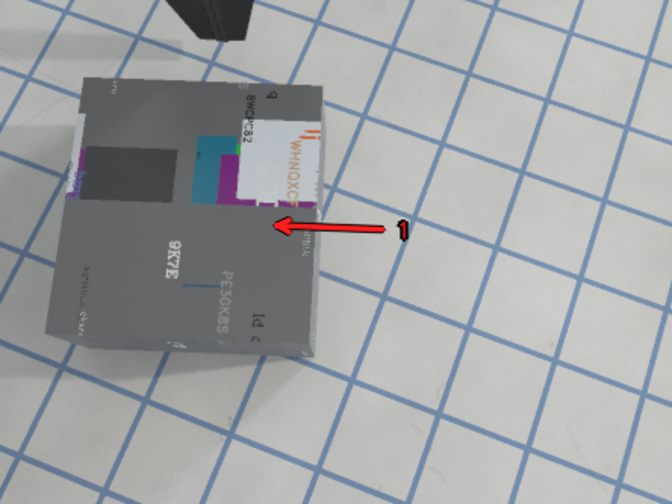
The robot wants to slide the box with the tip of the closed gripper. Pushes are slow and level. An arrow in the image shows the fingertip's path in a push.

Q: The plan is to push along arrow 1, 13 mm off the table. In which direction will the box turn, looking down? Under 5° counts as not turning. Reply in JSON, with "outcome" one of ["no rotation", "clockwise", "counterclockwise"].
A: {"outcome": "no rotation"}
